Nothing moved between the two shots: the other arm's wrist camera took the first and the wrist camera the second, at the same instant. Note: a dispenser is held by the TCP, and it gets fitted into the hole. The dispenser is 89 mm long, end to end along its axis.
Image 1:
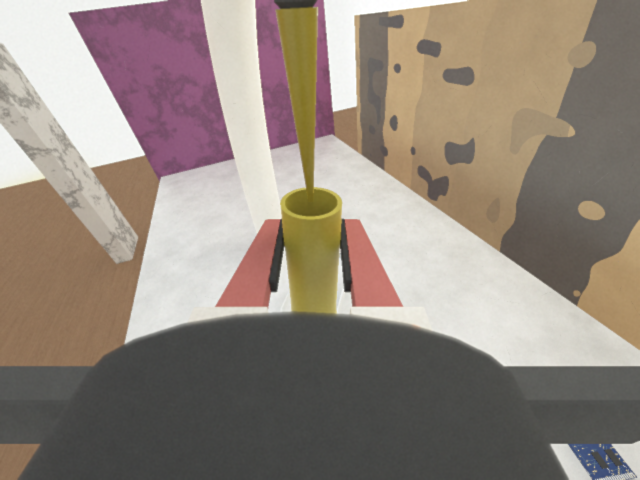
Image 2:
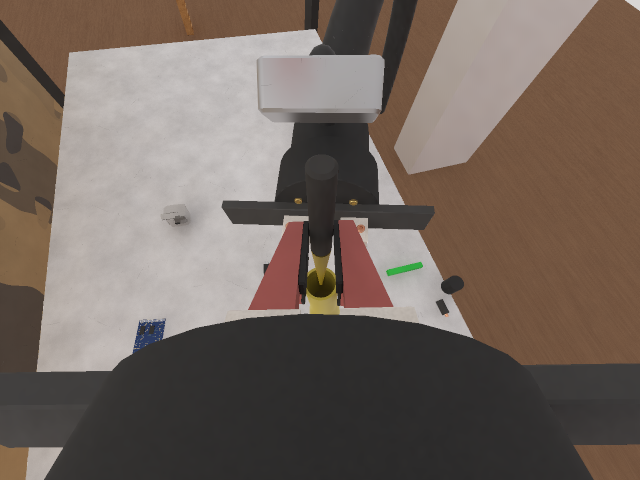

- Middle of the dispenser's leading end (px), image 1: (310, 200)
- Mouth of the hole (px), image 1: (311, 201)
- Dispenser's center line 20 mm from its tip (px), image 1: (305, 132)
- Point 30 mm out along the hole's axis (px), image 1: (308, 86)
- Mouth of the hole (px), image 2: (320, 283)
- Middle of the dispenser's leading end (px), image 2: (320, 283)
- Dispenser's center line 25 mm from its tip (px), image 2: (321, 265)
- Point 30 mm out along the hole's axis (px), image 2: (317, 263)
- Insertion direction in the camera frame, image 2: [0.04, 0.43, 0.90]
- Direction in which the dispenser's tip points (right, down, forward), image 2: [0.00, 0.46, 0.89]
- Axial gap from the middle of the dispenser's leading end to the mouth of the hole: 0.2 mm
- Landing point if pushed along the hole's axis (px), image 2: (320, 283)
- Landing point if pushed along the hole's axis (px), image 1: (310, 201)
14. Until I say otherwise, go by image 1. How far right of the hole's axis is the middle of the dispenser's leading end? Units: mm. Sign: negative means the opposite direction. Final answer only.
-0.1
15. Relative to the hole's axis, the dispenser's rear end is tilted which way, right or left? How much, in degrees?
2.3° left
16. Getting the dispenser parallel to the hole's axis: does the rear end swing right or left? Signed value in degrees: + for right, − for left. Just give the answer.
2.3
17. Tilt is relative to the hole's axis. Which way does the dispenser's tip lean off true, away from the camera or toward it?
Away
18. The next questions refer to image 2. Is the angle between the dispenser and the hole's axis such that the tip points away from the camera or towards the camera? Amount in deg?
2.0° towards
